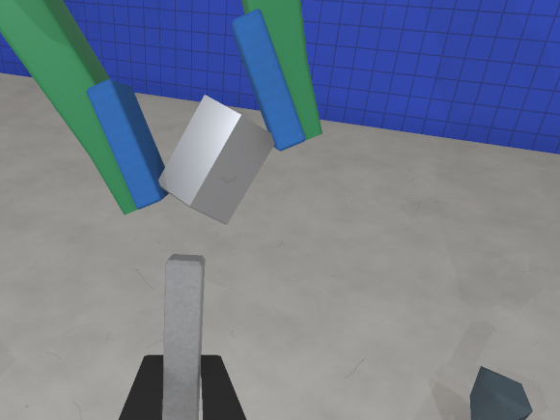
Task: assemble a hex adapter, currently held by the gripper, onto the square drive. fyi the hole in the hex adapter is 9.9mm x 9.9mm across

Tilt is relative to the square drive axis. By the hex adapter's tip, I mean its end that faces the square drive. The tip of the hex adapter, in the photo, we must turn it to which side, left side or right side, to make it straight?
right
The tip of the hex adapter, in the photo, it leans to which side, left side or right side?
left
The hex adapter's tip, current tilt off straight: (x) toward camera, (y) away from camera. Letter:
y
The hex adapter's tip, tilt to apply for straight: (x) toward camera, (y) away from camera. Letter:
x
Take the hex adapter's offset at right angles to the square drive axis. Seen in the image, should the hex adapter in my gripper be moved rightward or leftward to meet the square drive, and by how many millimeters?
Leftward, 1.5 mm
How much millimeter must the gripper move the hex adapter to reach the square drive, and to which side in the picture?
1.5 mm to the left
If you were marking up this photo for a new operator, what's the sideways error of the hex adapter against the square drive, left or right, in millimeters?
Right, 1.5 mm
